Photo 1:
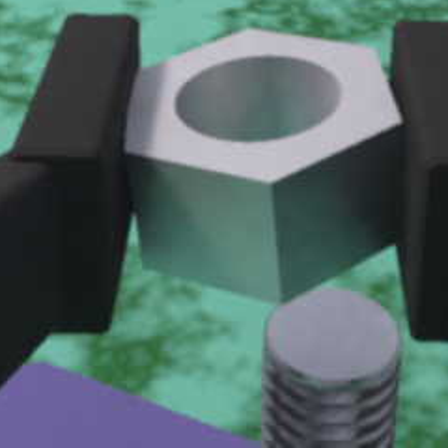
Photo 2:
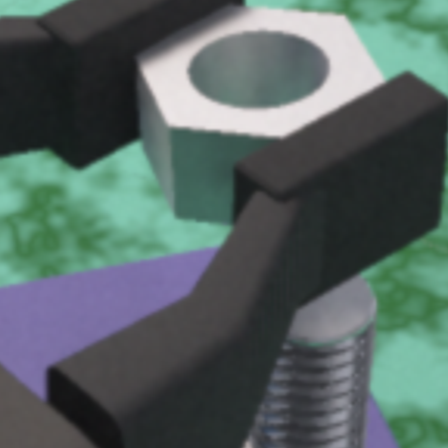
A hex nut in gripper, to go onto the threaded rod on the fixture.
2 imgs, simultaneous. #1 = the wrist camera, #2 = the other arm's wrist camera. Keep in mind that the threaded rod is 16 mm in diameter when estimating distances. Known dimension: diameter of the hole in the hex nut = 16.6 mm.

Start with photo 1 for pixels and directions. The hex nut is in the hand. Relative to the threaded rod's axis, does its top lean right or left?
Left

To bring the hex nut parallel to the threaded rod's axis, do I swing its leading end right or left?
Left

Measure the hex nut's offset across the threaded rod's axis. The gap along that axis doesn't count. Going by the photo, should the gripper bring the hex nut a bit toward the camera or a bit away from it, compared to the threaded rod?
A bit away from the camera, 2.8 mm.

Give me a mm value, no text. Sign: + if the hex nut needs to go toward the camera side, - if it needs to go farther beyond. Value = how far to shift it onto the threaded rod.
-2.8

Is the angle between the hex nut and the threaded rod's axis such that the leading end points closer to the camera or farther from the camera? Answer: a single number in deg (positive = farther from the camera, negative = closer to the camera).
+0.6

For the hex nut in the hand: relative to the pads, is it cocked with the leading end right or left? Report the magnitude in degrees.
Right, 5.4°

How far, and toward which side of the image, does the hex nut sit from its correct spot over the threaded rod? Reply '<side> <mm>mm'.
left 7.3mm

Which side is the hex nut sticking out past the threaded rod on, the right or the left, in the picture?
left

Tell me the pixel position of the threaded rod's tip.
(332, 331)

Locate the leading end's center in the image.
(268, 210)

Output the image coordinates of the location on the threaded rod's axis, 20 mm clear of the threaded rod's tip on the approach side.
(340, 180)

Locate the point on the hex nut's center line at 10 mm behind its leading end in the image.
(260, 127)

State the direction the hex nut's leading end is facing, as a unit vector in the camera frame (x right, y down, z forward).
[0.08, 0.92, 0.38]

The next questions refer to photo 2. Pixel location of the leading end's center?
(262, 164)

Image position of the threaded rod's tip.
(313, 297)

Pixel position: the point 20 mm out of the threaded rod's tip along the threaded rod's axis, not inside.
(321, 172)

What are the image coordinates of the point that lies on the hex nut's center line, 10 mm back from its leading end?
(259, 94)

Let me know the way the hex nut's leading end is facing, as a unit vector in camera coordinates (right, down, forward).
[0.06, 0.77, 0.63]

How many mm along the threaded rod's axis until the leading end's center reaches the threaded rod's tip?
17.8 mm

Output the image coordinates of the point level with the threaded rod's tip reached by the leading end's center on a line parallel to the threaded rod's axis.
(257, 274)

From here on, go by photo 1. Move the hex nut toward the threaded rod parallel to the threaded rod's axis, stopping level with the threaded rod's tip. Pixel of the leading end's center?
(265, 345)

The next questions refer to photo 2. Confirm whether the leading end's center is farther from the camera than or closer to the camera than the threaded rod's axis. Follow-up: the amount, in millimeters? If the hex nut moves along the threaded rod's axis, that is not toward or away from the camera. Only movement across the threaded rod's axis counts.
Farther, 3.6 mm

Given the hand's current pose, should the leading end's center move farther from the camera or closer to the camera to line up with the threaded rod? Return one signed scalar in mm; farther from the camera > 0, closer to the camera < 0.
-3.6

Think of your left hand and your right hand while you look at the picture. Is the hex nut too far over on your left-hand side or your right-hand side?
It's too far over on the left-hand side.

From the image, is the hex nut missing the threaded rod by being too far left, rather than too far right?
Yes
